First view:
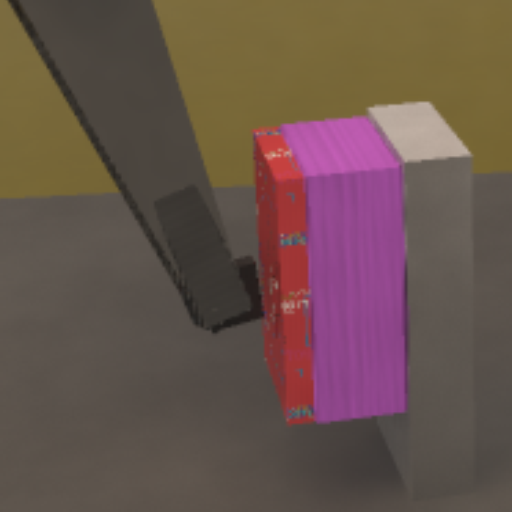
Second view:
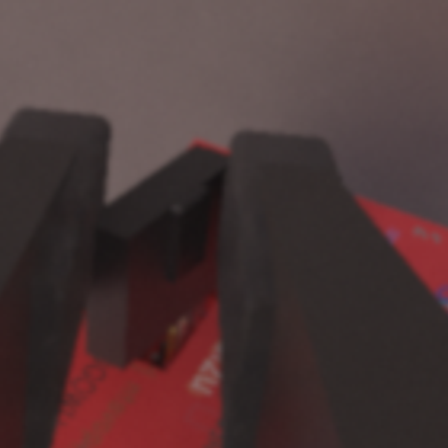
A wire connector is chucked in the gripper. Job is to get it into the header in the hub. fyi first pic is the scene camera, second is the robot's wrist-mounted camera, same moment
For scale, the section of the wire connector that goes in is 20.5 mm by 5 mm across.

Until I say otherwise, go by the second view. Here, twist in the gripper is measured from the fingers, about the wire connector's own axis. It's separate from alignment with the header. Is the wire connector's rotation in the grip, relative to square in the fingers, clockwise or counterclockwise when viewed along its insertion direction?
Clockwise
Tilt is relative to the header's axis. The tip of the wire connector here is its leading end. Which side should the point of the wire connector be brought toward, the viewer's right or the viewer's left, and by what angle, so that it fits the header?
The viewer's left, 3°
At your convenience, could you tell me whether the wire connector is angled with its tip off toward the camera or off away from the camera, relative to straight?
Toward
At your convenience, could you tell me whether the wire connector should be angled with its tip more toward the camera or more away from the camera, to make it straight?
Away
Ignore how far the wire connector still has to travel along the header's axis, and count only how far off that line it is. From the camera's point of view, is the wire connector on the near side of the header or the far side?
The near side.
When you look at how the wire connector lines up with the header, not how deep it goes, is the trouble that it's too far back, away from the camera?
No
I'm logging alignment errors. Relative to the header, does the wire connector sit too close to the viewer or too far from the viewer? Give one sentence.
It sits too close to the viewer.
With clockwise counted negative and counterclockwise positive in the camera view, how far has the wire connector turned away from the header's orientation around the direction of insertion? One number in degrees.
-7°
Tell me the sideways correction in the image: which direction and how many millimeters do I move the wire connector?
Right, 3 mm
